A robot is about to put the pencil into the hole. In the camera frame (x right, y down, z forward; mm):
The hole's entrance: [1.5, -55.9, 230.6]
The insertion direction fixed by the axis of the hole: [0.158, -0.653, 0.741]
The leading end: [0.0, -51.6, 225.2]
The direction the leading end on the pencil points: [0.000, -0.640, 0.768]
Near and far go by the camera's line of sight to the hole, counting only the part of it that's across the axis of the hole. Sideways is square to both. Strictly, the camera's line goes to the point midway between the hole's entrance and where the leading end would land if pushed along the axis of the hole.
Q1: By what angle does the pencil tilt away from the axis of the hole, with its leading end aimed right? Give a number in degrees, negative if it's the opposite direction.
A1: -8

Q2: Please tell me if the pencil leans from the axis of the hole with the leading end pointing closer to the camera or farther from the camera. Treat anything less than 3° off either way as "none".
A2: Farther

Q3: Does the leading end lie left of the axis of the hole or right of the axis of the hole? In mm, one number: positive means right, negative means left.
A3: -0.4
